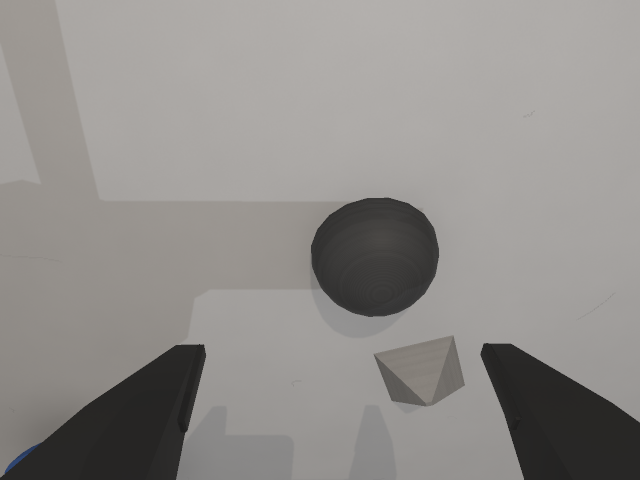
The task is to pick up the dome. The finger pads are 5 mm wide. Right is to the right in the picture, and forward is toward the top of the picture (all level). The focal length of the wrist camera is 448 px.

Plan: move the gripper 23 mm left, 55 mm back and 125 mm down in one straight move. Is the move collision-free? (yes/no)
no

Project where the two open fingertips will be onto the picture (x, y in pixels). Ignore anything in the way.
[220, 253] and [359, 253]

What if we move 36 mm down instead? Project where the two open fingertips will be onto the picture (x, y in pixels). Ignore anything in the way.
[224, 273] and [450, 273]

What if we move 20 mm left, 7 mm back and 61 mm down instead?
[189, 250] and [386, 250]

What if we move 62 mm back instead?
[228, 462] and [447, 460]

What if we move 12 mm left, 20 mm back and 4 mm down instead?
[180, 382] and [430, 380]

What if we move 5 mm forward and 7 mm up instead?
[198, 356] and [492, 355]

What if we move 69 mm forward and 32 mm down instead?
[191, 84] and [496, 86]
